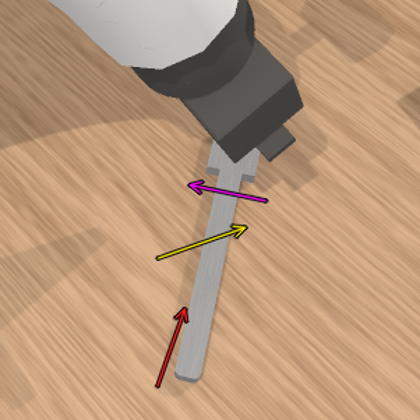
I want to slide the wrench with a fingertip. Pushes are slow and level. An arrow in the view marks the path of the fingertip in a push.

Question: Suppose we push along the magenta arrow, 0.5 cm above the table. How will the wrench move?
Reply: It slides, and turns counterclockwise by about 25° (seen from above).
